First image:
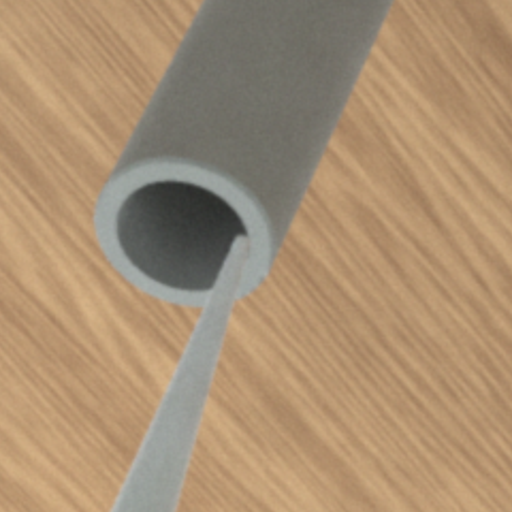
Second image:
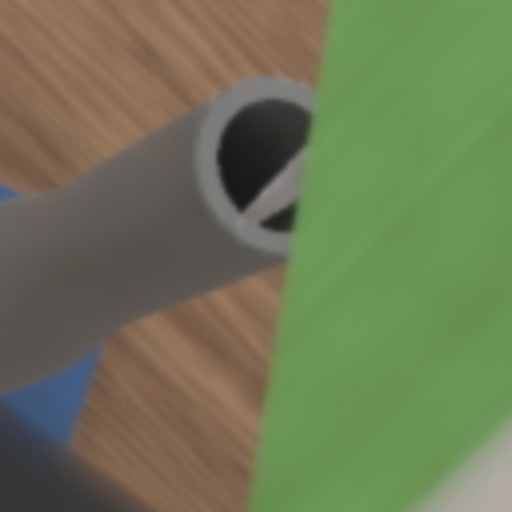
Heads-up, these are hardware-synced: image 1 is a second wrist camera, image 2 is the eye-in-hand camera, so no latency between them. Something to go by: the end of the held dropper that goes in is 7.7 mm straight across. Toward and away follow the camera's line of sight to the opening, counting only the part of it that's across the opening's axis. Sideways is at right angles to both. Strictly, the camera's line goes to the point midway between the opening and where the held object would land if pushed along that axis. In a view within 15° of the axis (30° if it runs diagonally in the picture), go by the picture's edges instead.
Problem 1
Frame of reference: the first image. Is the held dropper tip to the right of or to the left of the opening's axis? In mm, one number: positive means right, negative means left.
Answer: 5.8
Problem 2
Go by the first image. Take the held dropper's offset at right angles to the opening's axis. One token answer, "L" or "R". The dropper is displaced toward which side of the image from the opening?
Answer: R
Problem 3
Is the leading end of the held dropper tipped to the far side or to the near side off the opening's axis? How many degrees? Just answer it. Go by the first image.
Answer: 6 degrees to the near side
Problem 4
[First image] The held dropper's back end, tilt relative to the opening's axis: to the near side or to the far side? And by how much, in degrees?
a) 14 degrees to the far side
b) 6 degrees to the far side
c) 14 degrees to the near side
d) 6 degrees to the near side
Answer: b
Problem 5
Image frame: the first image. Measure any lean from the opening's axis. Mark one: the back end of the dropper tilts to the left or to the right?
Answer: right
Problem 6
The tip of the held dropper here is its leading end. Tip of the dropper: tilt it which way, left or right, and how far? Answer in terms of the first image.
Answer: 4° to the right
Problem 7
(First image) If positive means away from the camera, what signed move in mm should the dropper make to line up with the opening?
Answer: +9.0 mm
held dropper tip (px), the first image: (243, 241)
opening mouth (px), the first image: (181, 237)
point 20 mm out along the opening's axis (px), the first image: (116, 368)
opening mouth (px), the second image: (279, 165)
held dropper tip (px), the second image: (245, 222)
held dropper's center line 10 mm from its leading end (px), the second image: (282, 191)
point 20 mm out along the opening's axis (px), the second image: (369, 121)
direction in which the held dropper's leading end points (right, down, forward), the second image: [-0.34, 0.39, 0.86]
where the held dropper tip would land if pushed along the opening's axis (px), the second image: (218, 233)
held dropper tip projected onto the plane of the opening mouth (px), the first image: (263, 198)
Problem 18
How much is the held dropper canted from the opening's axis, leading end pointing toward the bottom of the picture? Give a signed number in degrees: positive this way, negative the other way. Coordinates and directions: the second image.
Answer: 7
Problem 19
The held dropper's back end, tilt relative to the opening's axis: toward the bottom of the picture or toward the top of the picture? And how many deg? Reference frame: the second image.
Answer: 7 degrees up
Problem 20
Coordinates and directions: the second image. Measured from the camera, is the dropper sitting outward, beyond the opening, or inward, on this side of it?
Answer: Inward
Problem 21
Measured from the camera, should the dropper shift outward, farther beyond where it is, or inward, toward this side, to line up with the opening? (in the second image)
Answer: Outward
